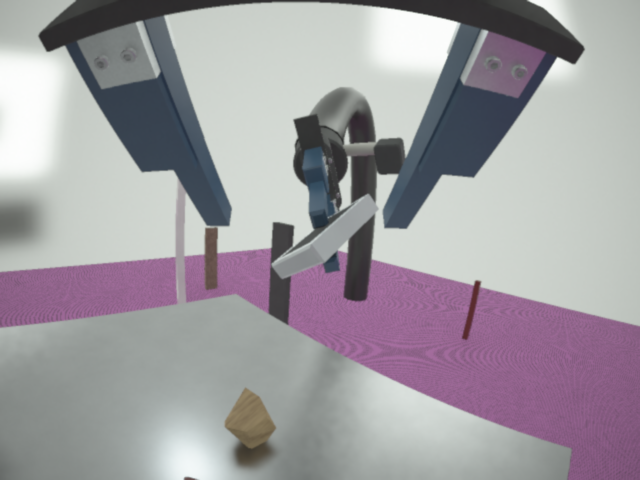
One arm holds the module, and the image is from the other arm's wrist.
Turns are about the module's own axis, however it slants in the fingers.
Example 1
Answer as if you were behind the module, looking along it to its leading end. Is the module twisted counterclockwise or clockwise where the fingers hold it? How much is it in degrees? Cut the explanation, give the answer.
31 degrees clockwise

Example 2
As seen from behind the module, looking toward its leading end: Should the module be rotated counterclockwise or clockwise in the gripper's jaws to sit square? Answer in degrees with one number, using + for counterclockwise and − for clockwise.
31

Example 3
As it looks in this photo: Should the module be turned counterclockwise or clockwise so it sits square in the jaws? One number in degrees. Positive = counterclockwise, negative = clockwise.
-31

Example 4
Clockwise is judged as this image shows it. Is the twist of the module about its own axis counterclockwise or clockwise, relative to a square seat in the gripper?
counterclockwise
